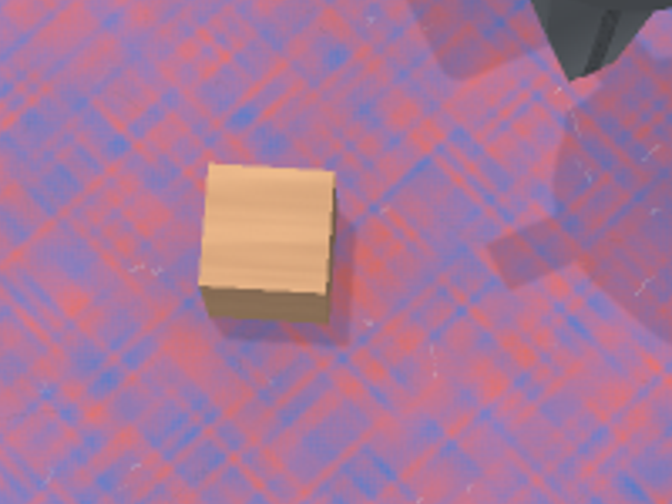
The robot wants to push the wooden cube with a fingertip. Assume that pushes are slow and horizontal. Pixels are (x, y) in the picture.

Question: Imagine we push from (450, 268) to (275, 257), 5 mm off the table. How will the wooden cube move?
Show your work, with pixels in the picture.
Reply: In the picture, it goes mostly left.
The center of mass is at (270, 245). Projected to the push's height, it's at (272, 257).
The push's line passes through the center of mass.
Pushing left, through the center of mass, slides it with almost no turn.
Answer: It slides along with almost no turn.
